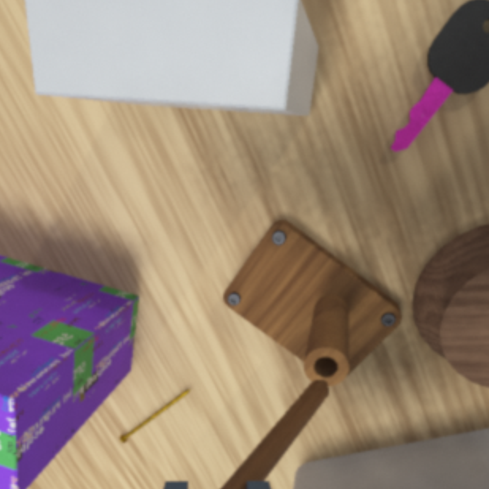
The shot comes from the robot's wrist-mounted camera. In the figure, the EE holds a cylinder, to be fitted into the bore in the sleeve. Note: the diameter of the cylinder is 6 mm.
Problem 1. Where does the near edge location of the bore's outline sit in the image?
(326, 357)

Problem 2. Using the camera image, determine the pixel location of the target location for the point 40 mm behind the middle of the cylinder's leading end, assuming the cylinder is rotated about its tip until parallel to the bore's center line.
(314, 477)

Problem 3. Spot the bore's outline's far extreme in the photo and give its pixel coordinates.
(324, 377)

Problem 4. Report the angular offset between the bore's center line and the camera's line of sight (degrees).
28 deg

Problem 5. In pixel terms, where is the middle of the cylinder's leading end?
(323, 384)

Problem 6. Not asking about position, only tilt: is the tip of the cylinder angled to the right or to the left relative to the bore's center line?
right

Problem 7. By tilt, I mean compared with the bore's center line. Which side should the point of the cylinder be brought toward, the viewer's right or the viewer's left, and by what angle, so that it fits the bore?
The viewer's left, 17°

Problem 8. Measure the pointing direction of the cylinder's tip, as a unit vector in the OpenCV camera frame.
[0.52, -0.39, 0.76]

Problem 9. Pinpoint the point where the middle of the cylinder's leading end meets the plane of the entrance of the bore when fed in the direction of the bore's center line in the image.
(326, 356)

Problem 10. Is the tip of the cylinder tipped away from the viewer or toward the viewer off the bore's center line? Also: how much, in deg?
away, 1 deg

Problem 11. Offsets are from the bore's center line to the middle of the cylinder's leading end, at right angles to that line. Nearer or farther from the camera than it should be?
nearer

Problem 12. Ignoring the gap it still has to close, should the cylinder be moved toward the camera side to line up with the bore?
No

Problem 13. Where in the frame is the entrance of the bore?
(325, 367)

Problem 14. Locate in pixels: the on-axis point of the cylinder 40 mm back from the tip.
(260, 462)
